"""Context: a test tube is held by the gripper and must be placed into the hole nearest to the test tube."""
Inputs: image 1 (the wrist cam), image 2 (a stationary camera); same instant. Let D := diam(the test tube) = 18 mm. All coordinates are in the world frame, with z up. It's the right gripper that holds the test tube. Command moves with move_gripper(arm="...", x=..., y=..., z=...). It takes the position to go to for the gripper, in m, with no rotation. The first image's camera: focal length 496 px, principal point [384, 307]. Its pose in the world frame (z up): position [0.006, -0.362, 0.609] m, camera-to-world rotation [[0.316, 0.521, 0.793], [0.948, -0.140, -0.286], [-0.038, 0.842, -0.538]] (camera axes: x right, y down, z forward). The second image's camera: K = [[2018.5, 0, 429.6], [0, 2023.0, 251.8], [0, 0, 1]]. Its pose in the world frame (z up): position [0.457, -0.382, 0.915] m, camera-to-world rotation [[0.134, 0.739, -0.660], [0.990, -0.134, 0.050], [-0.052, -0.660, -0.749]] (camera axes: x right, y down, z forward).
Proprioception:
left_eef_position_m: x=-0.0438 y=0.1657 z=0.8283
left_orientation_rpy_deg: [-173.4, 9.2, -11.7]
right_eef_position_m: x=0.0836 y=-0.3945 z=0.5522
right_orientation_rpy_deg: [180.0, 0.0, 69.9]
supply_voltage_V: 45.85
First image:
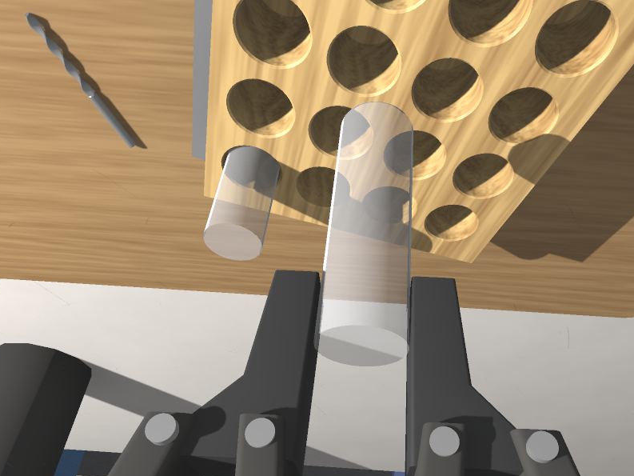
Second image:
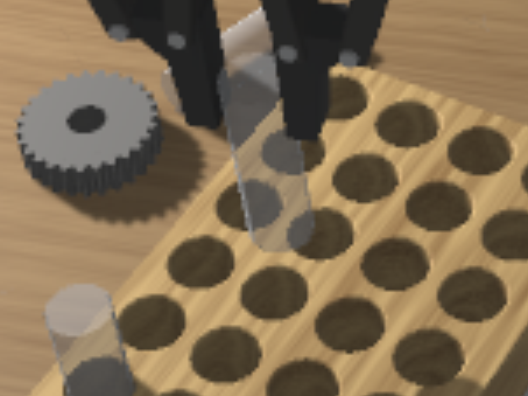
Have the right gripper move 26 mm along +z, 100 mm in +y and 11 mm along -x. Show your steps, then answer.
Now at x=0.0836 y=-0.3945 z=0.5522
Move by x=-0.0110 y=0.1000 z=0.0260
x: 0.0836 - 0.0110 = 0.0726
y: -0.3945 + 0.1000 = -0.2945
z: 0.5522 + 0.0260 = 0.5782
Answer: move_gripper(arm="right", x=0.0726, y=-0.2945, z=0.5782)

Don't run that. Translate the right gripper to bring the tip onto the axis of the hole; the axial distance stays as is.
move_gripper(arm="right", x=0.0818, y=-0.3991, z=0.5522)
